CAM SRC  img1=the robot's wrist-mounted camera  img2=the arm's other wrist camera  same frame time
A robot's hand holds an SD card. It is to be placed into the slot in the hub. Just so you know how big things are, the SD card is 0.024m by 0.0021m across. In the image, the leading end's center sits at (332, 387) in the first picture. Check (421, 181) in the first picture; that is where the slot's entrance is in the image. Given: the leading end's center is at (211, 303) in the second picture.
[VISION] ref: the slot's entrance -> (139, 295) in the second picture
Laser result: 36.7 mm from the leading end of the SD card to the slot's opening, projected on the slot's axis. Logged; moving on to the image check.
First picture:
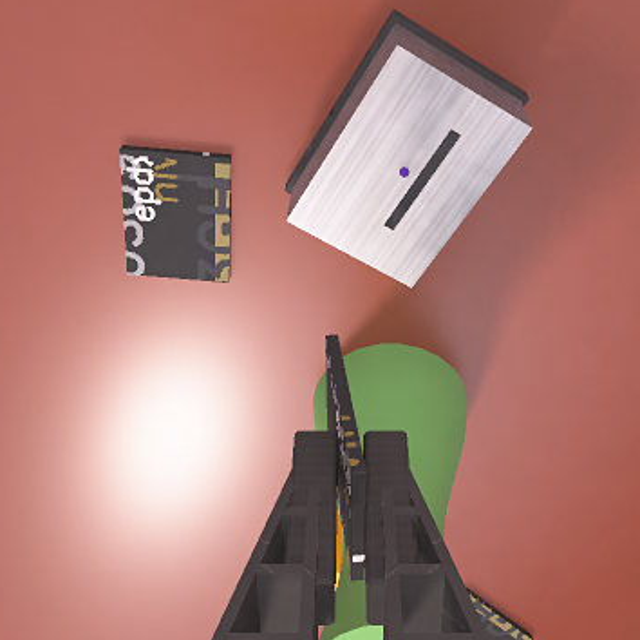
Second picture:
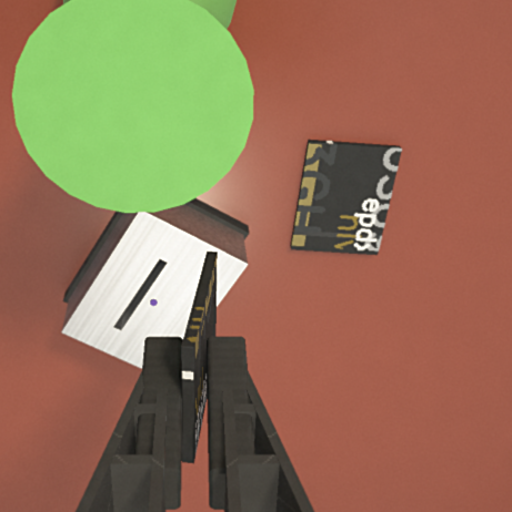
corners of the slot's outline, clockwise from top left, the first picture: (451, 128), (461, 135), (393, 230), (383, 225)
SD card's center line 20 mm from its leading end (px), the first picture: (347, 470)
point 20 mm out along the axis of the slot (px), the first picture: (426, 229)
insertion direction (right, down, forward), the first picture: [0.02, -0.54, 0.84]
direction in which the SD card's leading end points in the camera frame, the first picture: [-0.14, -0.57, 0.81]
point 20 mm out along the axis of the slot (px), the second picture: (136, 344)
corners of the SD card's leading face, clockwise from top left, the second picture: (206, 250), (217, 251), (215, 353), (205, 352)
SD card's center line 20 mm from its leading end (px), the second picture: (197, 363)
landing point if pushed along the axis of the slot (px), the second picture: (205, 215)
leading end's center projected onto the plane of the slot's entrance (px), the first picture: (338, 279)

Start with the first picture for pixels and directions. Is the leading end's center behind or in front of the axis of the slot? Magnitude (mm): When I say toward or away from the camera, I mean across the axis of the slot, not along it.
22 mm behind

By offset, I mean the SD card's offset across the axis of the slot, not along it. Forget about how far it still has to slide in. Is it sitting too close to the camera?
No

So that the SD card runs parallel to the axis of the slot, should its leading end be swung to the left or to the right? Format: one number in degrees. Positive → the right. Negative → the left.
9

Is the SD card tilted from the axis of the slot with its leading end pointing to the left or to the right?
left

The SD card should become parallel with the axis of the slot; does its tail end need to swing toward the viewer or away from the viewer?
toward

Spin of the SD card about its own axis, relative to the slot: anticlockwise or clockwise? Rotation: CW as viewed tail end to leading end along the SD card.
anticlockwise

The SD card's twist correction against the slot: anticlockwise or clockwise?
The twist correction is clockwise.

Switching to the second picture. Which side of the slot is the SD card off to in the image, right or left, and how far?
Right, 16 mm

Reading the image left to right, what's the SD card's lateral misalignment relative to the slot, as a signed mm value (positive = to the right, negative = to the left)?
+16 mm
